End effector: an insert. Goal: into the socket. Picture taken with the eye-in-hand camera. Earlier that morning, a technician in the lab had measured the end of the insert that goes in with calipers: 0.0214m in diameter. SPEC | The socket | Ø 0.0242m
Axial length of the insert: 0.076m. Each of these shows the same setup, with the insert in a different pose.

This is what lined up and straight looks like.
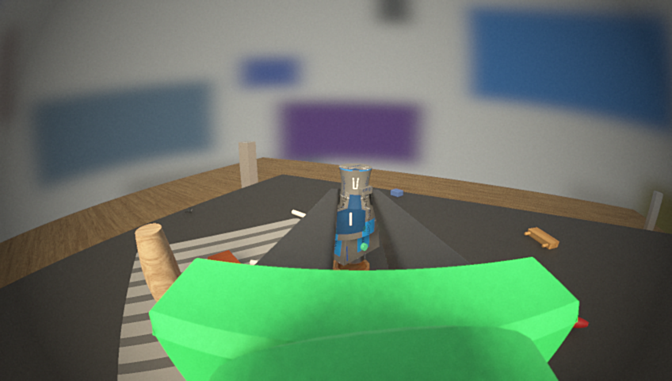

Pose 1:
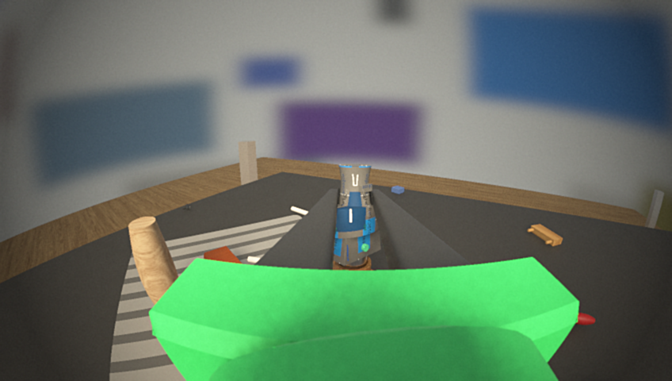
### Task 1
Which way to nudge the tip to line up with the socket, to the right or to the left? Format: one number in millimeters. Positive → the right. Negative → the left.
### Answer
0
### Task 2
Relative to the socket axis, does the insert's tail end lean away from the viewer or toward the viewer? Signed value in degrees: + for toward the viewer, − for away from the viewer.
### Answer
-7
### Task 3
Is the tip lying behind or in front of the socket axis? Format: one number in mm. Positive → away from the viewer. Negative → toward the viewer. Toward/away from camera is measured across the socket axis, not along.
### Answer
-2

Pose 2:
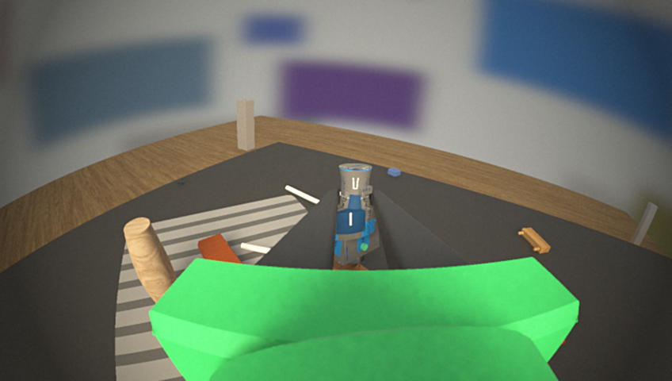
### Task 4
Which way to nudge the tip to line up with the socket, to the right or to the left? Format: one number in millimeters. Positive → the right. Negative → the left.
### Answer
-7
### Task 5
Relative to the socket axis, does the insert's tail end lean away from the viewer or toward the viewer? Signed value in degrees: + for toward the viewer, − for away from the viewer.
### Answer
-8

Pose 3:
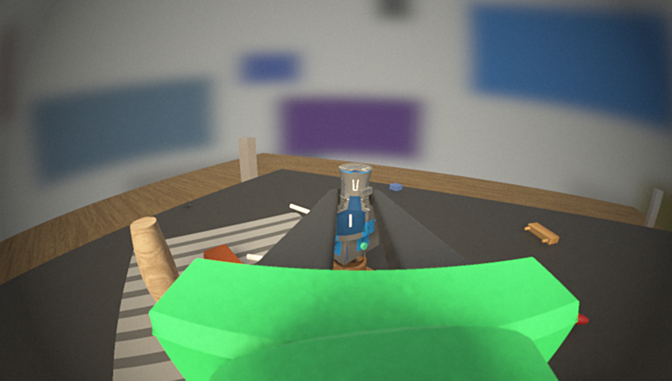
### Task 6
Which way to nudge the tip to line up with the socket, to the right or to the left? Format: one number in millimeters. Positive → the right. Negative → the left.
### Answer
-3
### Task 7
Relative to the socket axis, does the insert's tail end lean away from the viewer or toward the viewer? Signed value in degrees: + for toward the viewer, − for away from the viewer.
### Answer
3
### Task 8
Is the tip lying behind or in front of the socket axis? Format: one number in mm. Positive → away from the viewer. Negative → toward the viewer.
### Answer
3

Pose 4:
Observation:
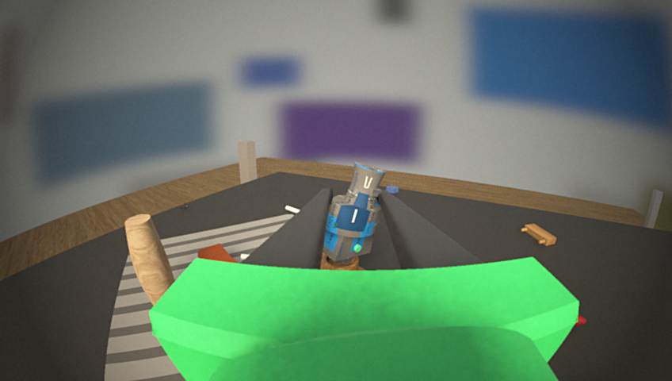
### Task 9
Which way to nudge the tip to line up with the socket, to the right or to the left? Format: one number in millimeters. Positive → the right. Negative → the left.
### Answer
-1
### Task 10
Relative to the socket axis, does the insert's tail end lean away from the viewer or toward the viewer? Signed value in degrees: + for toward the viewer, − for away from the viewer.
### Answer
-3
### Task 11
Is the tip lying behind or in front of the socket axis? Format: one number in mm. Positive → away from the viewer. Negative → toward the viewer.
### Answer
-4

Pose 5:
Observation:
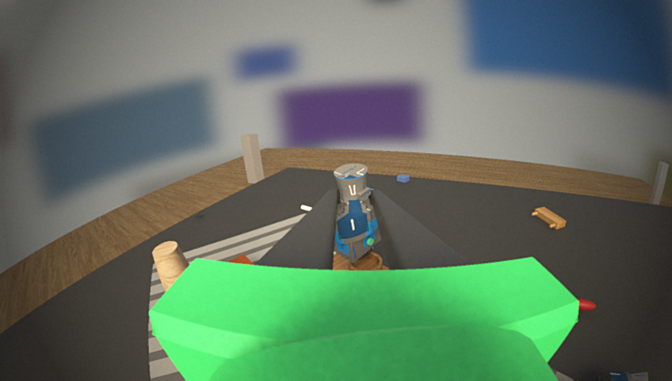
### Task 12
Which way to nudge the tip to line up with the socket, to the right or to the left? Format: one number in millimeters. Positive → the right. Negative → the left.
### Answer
3
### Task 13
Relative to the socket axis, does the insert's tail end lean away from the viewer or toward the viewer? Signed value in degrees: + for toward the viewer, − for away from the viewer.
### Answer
9
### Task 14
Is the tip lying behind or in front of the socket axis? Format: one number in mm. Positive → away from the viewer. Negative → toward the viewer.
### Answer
6
